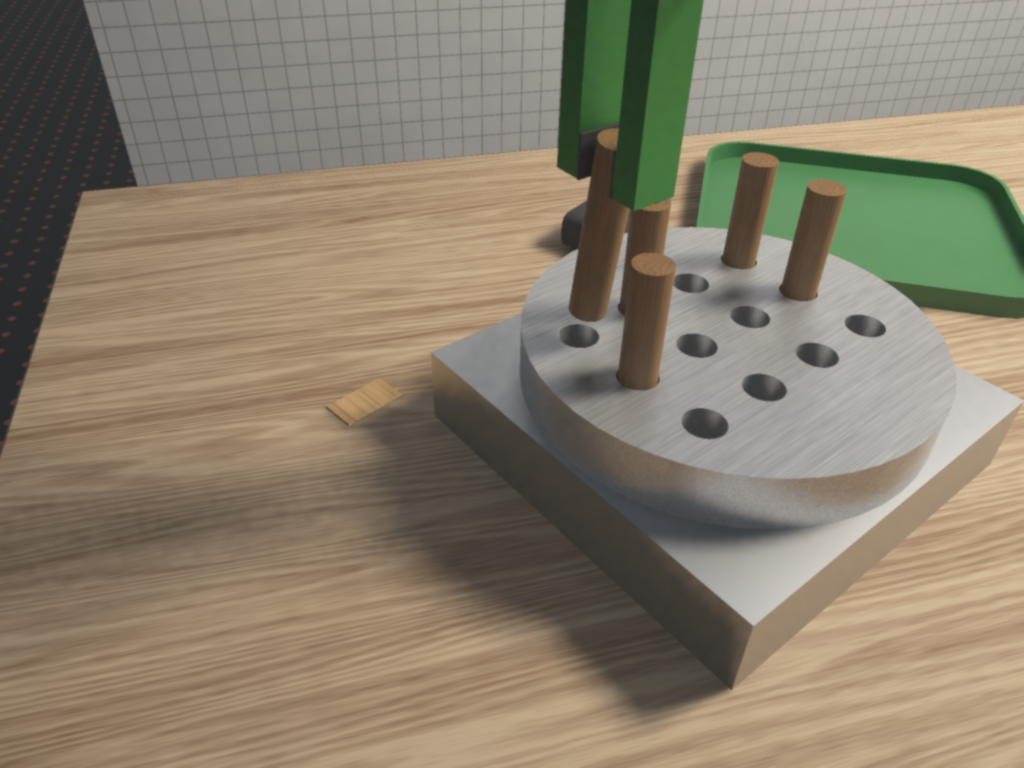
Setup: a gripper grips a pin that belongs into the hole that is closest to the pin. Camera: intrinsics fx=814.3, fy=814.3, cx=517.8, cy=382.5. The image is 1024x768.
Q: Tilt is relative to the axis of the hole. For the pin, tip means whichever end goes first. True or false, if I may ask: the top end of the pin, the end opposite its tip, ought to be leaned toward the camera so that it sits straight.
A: False

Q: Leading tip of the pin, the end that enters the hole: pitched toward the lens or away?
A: Away

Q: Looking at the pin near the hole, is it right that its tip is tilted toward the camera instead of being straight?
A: No

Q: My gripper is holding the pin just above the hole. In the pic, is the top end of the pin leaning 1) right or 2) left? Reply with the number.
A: 1

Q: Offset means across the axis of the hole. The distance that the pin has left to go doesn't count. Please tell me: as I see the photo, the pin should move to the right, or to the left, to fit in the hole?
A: To the left
